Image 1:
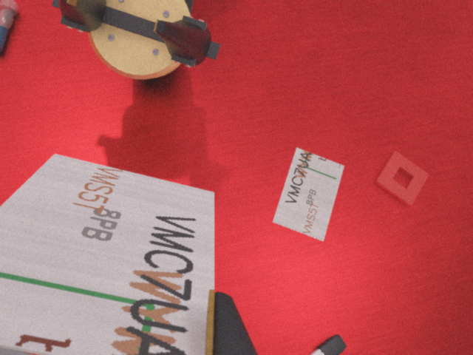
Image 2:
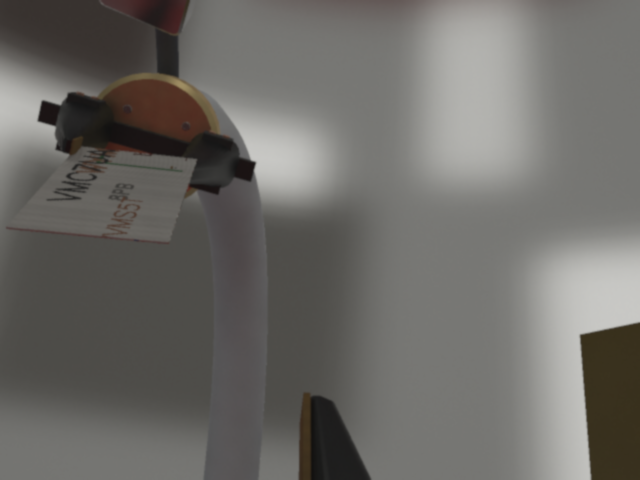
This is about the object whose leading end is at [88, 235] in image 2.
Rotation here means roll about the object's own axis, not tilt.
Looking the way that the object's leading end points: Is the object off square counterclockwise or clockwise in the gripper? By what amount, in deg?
10° clockwise
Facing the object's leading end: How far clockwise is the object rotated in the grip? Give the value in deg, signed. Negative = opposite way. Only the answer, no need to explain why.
-10
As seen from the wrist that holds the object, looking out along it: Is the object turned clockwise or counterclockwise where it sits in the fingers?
Clockwise
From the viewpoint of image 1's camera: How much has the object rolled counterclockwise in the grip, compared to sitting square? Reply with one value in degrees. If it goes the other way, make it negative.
-10
